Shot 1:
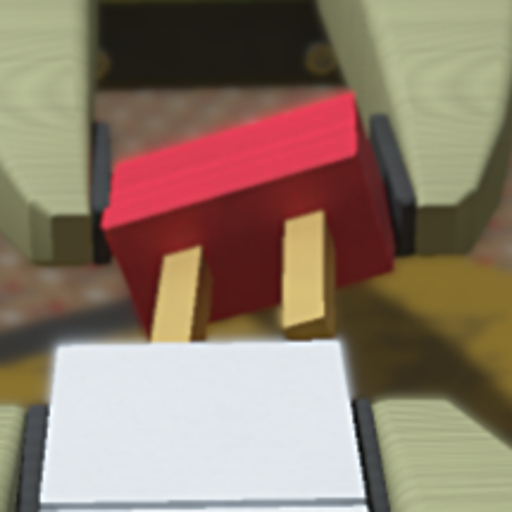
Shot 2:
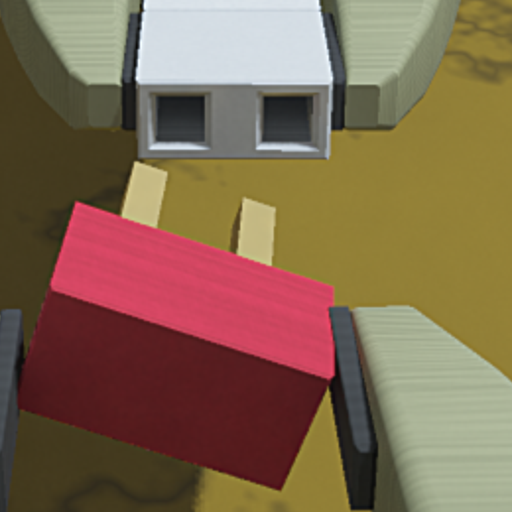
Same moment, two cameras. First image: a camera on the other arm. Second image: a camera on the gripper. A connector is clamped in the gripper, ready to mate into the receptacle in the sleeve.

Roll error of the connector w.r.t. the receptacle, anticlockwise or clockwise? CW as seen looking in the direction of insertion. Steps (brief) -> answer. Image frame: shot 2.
Across its leading end, its midline runs from (130,176) to (269,222)
Matched to the receptacle, that would run from (126,196) to (274,201)
So it's rolled about 18° clockwise
=> clockwise
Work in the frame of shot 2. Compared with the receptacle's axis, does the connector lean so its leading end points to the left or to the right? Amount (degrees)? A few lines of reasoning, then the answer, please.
Leading end at (200,199)
30 mm back along its center line: (176,347)
If it were straight, that would be at (198,346)
The difference has a component of 22.0 px to the left
At about 11.17 px/mm, that's 22.0 / 11.17 = 2.0 mm
Its rear end leans asin(2.0 / 30) = 4° that way, so its leading end points to the right
=> 4° right
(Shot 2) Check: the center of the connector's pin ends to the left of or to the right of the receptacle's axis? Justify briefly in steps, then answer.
Leading end at (200,199), receptacle at (233,121)
Gap along the axis ≈ 12.4 mm
Pushed straight in, it lands at (200,150)
Its miss has a component of 33.5 px to the left
Scale that way ≈ 8.94 px/mm
Offset = 33.5 / 8.94 = 3.7 mm
=> left
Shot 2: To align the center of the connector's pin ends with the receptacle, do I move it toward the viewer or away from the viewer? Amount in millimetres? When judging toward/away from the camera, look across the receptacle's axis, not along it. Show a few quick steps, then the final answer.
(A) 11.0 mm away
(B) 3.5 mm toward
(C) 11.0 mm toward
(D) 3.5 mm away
Shot 2: leading end at (200,199), receptacle at (233,121)
Shot 1: leading end at (241,359), receptacle at (199,395)
Let g be the gap along the axis, d the offset away from shot 2's camera, and s the offset to the right in shot 2
s ≈ -3.8 mm
In shot 2 it looks 8.1 mm out along the axis: 0.39 g + 0.92 d + 0.02 s = 8.1
In shot 1 it looks 3.0 mm out along the axis: 0.49 g - 0.87 d + 0.03 s = 3.0
Solving: g = 12.6 mm, d = 3.5 mm
=> B
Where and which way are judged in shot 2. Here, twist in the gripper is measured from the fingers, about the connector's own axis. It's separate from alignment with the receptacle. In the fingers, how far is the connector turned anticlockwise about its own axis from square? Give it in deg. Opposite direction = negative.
-18
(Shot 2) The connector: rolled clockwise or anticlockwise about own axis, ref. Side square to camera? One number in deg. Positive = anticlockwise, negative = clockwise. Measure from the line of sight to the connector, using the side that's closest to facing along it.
-10
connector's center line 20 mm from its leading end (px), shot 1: (248,257)
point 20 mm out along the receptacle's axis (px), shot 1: (196,281)
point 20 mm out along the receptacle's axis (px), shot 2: (236,200)
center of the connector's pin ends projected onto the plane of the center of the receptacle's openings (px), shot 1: (246,434)
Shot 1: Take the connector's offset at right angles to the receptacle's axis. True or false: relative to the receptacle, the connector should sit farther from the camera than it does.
False
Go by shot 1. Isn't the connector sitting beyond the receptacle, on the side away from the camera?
Yes
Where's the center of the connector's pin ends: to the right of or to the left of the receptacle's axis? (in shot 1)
right
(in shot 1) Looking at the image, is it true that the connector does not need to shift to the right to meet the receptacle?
Yes
